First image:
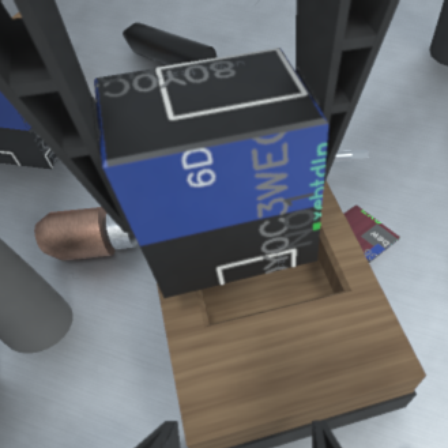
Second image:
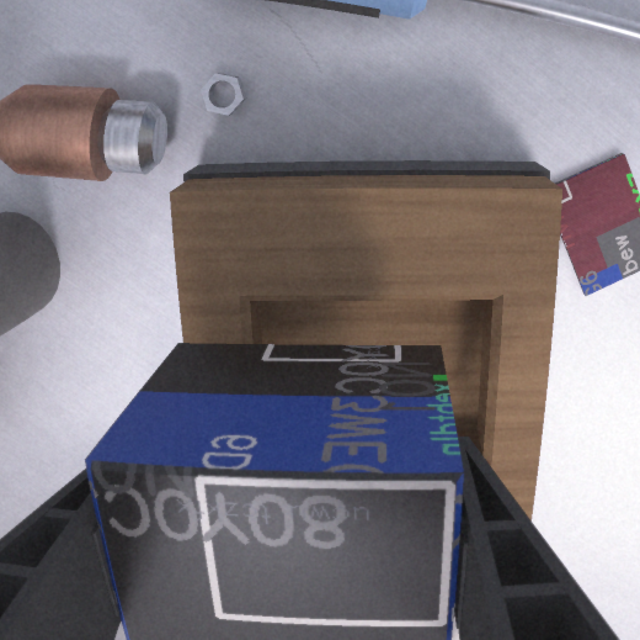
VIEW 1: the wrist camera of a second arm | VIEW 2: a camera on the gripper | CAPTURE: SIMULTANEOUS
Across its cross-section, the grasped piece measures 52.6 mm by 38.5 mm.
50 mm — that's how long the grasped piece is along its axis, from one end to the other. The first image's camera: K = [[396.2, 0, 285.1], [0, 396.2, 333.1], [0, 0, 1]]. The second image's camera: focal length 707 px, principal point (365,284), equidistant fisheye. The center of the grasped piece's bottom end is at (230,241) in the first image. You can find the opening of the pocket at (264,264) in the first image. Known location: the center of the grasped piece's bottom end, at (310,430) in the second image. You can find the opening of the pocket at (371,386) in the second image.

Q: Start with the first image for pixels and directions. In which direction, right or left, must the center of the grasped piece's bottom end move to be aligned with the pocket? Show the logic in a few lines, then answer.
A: Leading end at (230,241), pocket at (264,264)
Gap along the axis ≈ 18.6 mm
Pushed straight in, it lands at (235,273)
Its miss has a component of 30.3 px left
Scale that way ≈ 2.49 px/mm
Offset = 30.3 / 2.49 = 12.2 mm
Answer: right

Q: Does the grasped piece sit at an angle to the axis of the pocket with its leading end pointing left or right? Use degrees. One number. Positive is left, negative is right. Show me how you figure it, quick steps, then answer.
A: Leading end at (230,241)
50 mm back along its center line: (203,98)
If it were straight, that would be at (210,102)
The difference has a component of 6.4 px left
At about 4.03 px/mm, that's 6.4 / 4.03 = 1.6 mm
Its tail end leans asin(1.6 / 50) = 2° that way, so its leading end points right
Answer: -2

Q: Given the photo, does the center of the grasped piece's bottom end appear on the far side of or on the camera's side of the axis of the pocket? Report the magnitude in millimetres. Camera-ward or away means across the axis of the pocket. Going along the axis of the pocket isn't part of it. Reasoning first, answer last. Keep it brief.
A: The first image: leading end at (230,241), pocket at (264,264)
The second image: leading end at (310,430), pocket at (371,386)
Let g be the gap along the axis, d the offset away from the first image's camera, and s the offset to the right in the first image
s ≈ -12.2 mm
In the first image it looks 8.7 mm out along the axis: 0.63 g + 0.78 d + 0.05 s = 8.7
In the second image it looks 9.2 mm out along the axis: 0.44 g - 0.88 d + 0.15 s = 9.2
Solving: g = 18.7 mm, d = -3.2 mm
Answer: camera's side, 3.2 mm

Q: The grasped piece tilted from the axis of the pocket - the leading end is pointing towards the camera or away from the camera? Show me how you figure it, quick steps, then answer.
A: If it were straight, the grasped piece would be seen about 43° from end-on
It's seen about 45° from end-on
Its tail end leans 45 - 43 = 2° away from the camera, so its leading end points towards the camera
Answer: towards
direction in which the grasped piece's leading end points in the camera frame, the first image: [0.02, 0.52, 0.86]
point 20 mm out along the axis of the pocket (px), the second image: (371,429)
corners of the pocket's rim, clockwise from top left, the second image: (248,304), (494,302), (484,459), (260,459)
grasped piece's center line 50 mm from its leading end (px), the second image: (274,584)
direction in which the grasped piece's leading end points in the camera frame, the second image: [0.04, -0.27, 0.96]
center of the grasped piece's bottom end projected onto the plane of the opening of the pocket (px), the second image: (317,390)

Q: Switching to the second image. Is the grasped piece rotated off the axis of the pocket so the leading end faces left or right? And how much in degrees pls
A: right, 2 deg

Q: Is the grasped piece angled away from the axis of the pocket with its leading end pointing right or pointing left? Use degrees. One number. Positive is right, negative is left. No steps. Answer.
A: +2
